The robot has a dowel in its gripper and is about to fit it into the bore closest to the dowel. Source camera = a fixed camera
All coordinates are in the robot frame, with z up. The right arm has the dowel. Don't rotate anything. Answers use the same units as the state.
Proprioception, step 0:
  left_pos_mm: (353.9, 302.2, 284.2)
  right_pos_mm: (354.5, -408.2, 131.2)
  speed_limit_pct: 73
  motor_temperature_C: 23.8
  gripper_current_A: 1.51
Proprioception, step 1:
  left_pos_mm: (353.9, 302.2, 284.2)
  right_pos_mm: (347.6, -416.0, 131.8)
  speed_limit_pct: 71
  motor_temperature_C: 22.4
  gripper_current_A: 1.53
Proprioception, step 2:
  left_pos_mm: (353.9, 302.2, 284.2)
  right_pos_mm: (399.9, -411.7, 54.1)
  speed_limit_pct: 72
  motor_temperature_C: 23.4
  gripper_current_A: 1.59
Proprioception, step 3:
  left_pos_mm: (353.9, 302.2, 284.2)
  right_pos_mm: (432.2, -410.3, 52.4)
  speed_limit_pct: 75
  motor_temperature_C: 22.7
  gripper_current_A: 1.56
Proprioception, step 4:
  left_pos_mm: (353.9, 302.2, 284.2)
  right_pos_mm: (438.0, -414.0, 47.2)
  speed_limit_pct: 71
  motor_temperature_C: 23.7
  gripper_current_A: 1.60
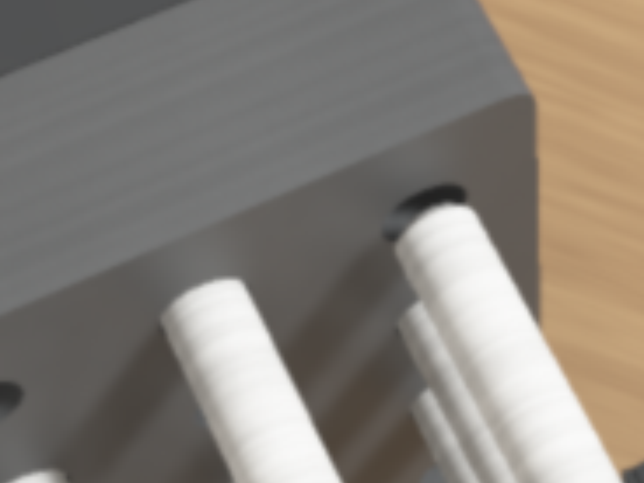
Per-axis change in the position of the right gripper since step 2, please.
(38.1, -2.3, -6.9)
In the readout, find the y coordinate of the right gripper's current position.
-414.0 mm
